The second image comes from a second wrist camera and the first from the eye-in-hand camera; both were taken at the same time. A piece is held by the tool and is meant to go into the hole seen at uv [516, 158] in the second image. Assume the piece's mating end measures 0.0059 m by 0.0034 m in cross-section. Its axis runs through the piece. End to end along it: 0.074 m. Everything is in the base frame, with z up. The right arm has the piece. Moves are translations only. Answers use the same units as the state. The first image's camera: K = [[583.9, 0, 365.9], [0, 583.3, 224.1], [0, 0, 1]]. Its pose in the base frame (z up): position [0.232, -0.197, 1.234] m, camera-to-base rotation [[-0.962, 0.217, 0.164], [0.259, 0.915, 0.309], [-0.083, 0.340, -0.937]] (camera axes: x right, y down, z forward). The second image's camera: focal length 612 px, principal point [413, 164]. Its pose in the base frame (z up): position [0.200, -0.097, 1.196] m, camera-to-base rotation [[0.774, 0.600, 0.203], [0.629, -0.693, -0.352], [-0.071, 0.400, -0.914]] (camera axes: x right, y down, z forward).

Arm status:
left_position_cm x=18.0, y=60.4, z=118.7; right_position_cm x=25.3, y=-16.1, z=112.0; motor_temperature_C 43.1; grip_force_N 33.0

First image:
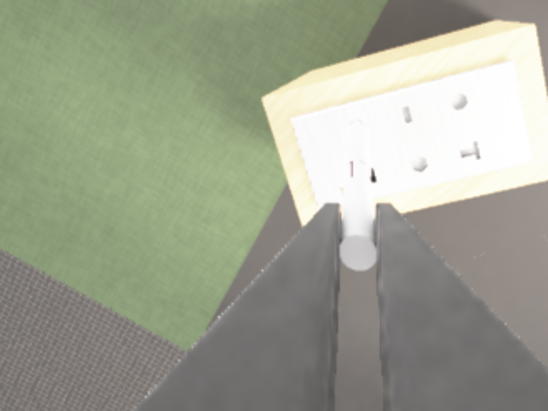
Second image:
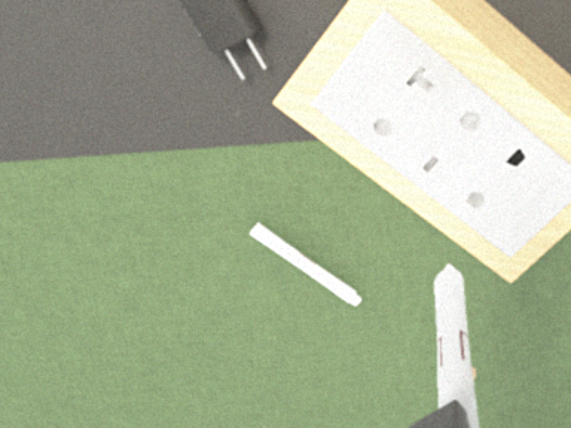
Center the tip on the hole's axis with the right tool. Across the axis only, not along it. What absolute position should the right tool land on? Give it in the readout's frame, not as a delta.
x=25.9, y=-13.6, z=112.0
